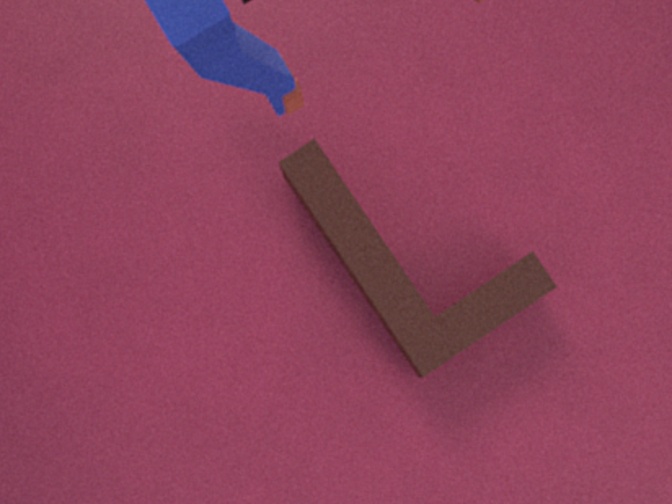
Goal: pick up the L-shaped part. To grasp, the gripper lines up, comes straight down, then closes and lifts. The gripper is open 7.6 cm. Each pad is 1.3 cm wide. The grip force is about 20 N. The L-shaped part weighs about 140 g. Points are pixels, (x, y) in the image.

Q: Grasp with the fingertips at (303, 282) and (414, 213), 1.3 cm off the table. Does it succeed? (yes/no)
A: yes
